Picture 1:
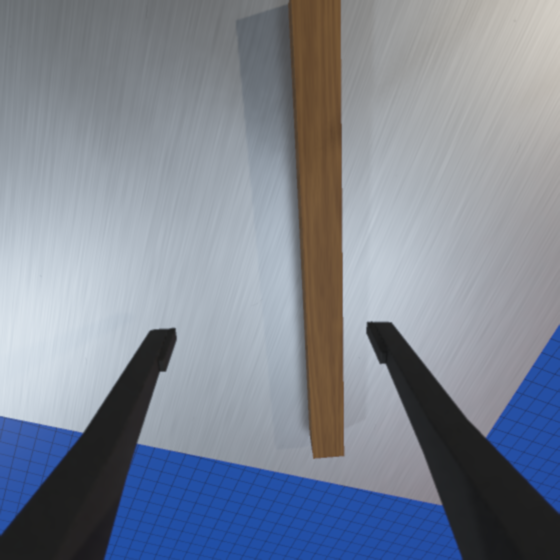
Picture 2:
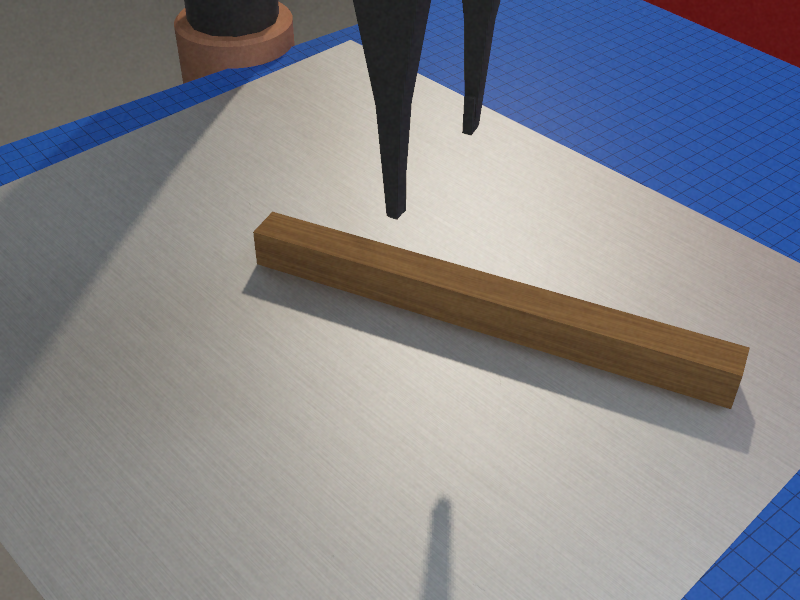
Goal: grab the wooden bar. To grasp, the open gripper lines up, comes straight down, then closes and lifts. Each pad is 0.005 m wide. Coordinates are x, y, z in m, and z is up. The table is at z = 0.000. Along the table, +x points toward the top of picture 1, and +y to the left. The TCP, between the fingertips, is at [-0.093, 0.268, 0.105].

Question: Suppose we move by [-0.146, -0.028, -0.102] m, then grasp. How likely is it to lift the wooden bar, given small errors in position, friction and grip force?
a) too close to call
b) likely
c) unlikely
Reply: b

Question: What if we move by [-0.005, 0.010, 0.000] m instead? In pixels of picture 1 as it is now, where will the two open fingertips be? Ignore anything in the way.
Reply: [150, 347] and [338, 340]

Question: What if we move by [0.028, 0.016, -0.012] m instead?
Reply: [129, 245] and [320, 240]

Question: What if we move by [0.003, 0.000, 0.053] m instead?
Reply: [135, 437] and [417, 425]

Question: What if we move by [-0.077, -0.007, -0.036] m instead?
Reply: [218, 431] and [351, 426]

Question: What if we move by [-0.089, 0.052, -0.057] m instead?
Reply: [114, 422] and [236, 417]

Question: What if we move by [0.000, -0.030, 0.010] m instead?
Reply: [262, 347] and [460, 340]

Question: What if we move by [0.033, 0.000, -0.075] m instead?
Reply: [197, 192] and [336, 189]
